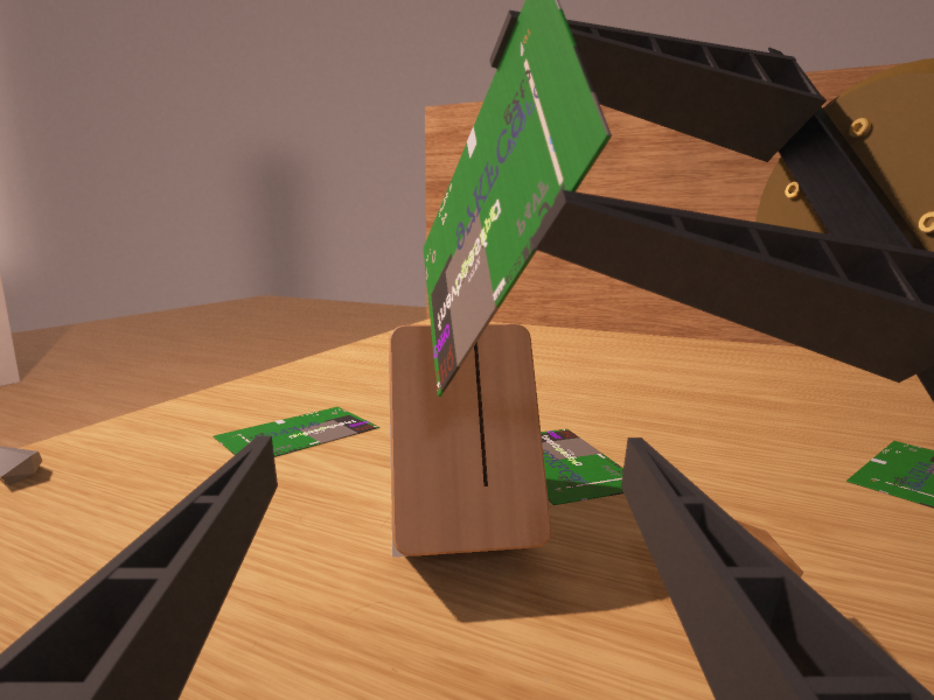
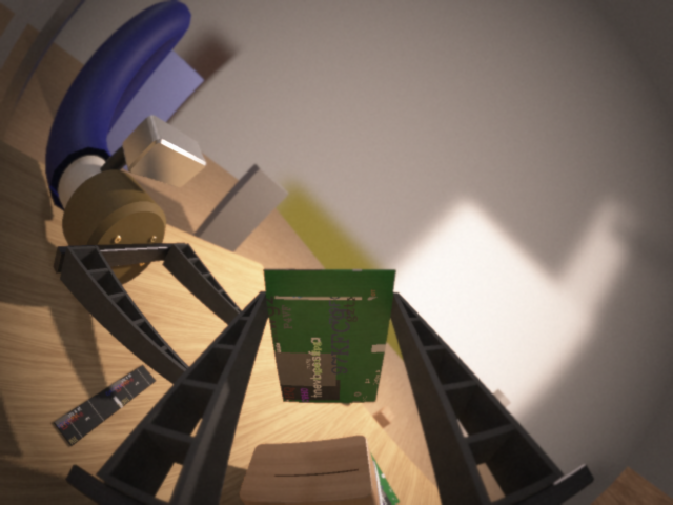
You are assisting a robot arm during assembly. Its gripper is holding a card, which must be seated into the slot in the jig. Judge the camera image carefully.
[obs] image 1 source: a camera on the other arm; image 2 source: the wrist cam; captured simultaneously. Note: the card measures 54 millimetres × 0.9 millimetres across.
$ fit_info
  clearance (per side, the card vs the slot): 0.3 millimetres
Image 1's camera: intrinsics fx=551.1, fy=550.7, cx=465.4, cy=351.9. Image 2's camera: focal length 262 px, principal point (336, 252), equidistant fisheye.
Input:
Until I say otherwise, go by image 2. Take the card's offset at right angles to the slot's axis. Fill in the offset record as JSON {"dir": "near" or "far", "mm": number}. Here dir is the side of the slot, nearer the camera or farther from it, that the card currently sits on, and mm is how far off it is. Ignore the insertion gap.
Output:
{"dir": "far", "mm": 13}

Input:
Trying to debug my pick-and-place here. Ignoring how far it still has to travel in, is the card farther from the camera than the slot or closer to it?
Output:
Farther

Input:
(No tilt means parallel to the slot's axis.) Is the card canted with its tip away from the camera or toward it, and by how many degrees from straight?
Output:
Tip away from the camera, 18.0°

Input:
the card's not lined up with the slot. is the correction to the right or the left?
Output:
to the left

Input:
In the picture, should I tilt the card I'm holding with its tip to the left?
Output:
No
